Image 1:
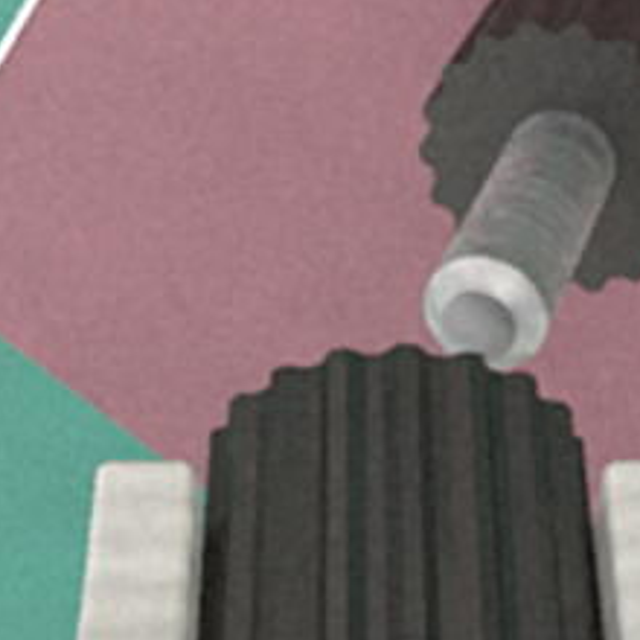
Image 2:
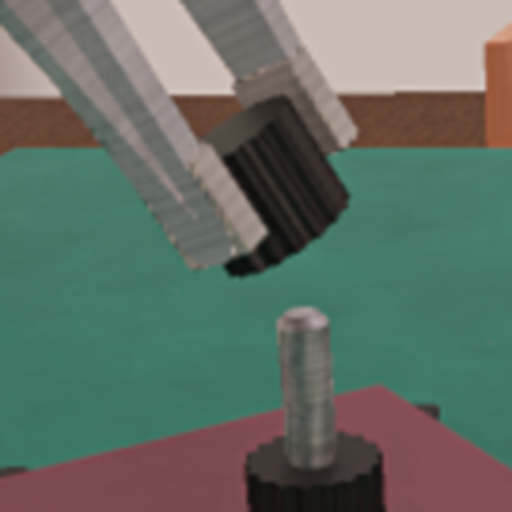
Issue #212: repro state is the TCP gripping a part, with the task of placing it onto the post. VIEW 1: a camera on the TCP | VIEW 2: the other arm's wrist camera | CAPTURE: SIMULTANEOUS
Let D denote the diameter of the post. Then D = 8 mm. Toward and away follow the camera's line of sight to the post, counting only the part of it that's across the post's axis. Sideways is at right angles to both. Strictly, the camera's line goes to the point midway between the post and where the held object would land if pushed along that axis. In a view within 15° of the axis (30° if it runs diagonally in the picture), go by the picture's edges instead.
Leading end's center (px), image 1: (395, 457)
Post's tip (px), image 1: (478, 325)
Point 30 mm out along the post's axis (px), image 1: (324, 633)
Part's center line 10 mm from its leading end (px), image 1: (398, 615)
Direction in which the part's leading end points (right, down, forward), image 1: [0.00, -0.67, 0.75]
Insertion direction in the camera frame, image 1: [0.31, -0.33, 0.89]
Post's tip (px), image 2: (301, 312)
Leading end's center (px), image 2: (288, 234)
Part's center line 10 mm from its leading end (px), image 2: (252, 180)
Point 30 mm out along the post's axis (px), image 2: (286, 115)
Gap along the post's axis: 11.5 mm
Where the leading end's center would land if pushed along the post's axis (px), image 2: (294, 306)
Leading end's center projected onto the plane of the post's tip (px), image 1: (447, 356)
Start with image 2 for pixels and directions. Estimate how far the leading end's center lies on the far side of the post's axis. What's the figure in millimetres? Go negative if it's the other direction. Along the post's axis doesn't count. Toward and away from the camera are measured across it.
3.1
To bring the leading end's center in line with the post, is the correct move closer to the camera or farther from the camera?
Closer
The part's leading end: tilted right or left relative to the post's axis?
Right
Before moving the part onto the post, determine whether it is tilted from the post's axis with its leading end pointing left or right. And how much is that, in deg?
28 deg right
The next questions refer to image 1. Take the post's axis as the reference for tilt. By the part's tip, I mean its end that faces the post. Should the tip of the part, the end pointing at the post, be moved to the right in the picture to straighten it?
Yes
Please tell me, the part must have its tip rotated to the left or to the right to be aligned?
To the right.
